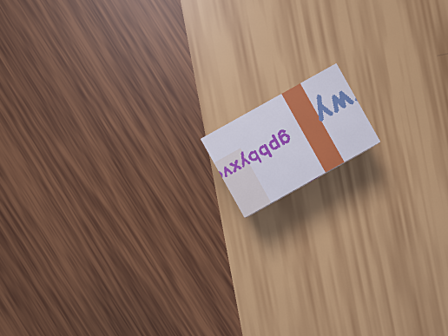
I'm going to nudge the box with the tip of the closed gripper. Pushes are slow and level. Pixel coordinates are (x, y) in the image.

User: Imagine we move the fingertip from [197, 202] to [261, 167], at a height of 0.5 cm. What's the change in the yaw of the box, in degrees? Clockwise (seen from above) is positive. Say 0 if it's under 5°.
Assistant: 0
